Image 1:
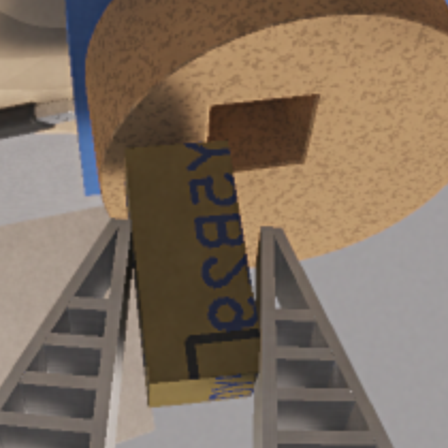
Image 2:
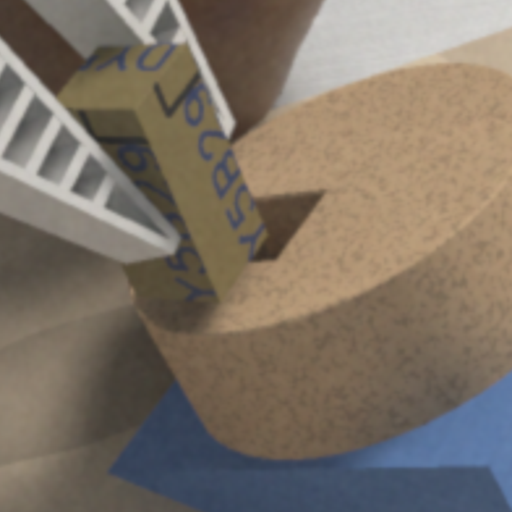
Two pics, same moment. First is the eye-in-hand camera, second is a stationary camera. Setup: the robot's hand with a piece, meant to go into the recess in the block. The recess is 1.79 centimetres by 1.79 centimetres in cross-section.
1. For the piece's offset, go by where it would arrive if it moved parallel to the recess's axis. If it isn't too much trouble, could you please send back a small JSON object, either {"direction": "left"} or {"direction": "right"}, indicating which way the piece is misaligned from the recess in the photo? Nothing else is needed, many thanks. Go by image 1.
{"direction": "left"}
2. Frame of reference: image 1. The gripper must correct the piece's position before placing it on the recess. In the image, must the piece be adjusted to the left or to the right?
To the right
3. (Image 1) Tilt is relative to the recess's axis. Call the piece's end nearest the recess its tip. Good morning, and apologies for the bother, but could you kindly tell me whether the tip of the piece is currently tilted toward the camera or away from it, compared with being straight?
Toward
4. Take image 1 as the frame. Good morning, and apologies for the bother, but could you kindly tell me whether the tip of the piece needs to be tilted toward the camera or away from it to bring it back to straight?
Away
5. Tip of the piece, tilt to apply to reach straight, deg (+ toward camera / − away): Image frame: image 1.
-8°
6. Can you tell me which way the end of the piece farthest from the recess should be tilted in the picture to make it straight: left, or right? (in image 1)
Right
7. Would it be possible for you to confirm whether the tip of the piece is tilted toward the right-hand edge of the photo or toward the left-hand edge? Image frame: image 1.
It is tilted toward the right-hand edge.
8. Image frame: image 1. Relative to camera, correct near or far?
Far
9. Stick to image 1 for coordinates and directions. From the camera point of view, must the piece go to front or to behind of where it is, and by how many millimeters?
To behind, 2.9 mm
